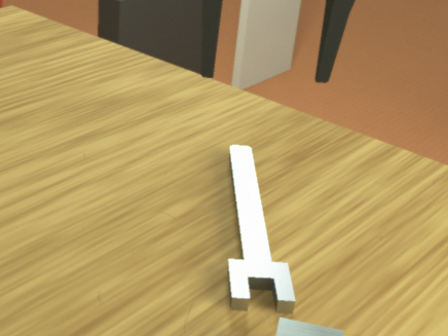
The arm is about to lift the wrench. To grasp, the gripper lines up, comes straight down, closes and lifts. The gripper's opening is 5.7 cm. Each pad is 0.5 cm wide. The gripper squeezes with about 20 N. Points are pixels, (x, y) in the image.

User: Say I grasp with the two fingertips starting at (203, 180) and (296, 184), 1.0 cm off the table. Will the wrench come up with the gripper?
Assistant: No
